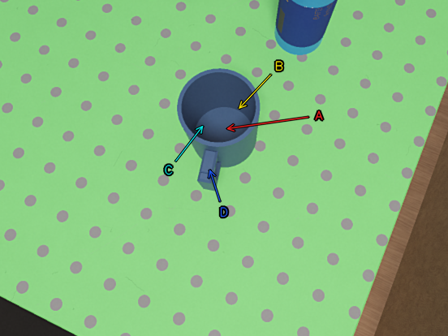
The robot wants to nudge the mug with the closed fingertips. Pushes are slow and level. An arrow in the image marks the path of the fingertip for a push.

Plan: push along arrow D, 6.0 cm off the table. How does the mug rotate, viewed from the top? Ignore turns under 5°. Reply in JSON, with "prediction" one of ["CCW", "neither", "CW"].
{"prediction": "CW"}

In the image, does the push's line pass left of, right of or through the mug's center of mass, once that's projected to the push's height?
Left of it

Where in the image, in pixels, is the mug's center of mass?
(220, 131)

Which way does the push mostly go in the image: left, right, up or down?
up

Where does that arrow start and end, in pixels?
From (219, 201) to (209, 170)
